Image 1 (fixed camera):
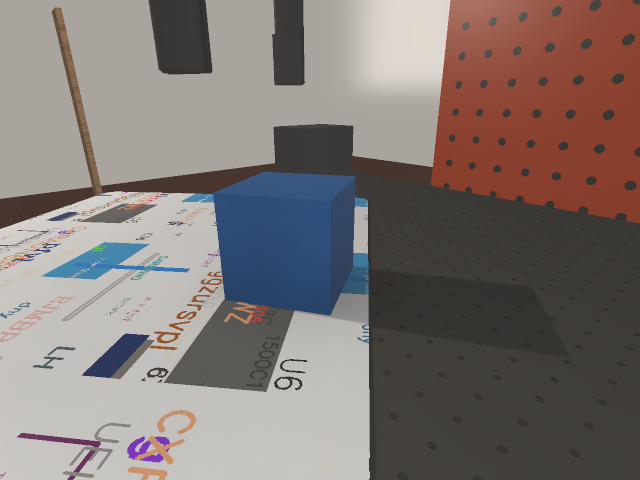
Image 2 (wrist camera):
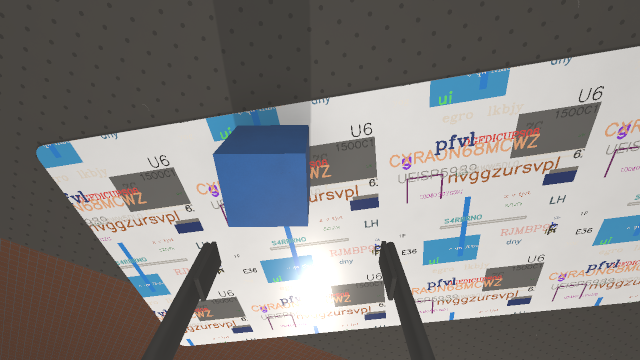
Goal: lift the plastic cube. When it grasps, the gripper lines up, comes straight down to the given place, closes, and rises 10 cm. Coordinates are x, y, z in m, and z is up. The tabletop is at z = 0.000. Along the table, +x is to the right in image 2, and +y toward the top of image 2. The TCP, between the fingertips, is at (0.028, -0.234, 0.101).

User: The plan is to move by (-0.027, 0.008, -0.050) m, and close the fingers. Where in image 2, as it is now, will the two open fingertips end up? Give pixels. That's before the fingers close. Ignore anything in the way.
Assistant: (200, 187) and (324, 186)

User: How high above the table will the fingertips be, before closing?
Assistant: 0.051 m

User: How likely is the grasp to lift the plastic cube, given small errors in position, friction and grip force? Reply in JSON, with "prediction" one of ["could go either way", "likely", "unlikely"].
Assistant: {"prediction": "likely"}

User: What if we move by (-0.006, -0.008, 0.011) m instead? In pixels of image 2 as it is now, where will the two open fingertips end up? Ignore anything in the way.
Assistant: (202, 281) and (370, 280)

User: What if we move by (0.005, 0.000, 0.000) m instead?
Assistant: (229, 252) and (389, 251)
